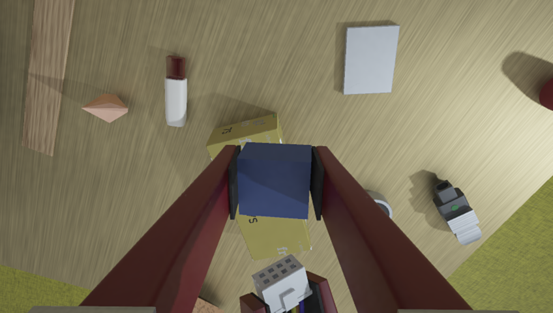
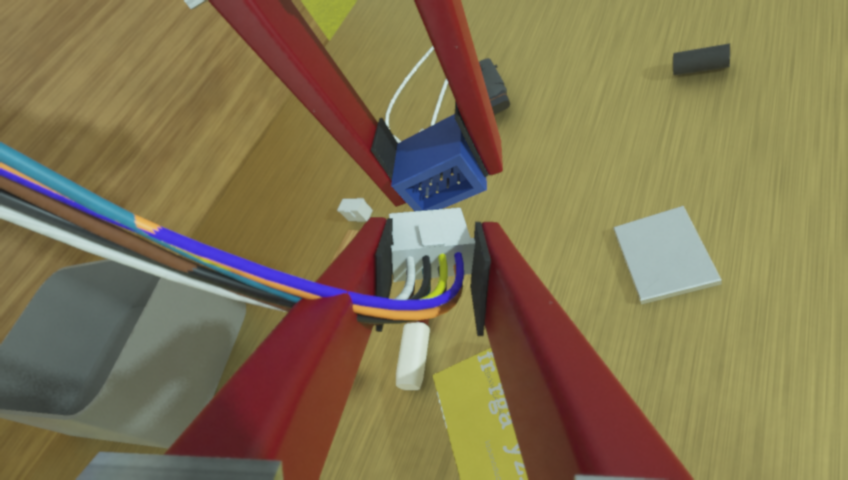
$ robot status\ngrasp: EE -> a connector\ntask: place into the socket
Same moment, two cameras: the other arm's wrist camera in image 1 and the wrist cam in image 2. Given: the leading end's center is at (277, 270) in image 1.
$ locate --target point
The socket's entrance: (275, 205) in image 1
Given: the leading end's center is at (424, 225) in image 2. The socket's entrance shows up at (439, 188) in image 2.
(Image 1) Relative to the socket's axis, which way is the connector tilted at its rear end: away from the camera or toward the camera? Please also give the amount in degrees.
0°
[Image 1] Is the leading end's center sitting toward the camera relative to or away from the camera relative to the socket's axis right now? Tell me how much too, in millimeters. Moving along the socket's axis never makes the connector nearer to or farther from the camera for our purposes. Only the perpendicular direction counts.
Toward, 9.5 mm
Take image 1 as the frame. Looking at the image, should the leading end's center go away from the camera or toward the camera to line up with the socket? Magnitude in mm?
Away, 9.5 mm
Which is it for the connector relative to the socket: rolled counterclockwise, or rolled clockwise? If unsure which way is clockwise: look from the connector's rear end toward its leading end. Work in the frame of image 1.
Clockwise
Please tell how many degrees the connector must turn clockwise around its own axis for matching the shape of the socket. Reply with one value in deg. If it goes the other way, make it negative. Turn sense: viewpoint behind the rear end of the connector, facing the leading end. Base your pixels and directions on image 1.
-34
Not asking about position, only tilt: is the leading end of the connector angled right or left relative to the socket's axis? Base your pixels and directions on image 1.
Left
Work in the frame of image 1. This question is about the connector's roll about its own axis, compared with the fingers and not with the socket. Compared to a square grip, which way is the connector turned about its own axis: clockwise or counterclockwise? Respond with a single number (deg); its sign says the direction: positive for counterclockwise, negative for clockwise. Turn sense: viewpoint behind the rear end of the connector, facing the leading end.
0
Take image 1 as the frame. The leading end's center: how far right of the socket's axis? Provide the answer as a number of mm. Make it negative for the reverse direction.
1.0
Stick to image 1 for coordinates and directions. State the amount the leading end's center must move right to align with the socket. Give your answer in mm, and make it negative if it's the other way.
-1.0
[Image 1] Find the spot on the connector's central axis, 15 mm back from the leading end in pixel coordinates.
(284, 297)
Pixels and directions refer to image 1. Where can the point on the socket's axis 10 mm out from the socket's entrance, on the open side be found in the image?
(275, 225)
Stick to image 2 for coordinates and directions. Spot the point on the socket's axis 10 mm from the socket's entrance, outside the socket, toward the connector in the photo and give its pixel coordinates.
(438, 209)
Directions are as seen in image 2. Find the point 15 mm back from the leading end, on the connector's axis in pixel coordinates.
(433, 262)
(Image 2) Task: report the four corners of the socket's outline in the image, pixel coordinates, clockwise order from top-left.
(404, 189), (456, 165), (473, 188), (423, 210)
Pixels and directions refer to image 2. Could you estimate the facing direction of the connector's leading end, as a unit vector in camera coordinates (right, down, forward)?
[-0.15, -0.67, 0.73]
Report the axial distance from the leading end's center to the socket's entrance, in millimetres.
25.5 mm
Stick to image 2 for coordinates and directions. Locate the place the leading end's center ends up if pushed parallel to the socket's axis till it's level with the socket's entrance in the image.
(429, 167)
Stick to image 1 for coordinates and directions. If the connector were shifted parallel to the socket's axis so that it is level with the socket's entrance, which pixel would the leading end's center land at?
(278, 218)
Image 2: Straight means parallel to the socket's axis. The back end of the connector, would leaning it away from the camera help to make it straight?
Yes
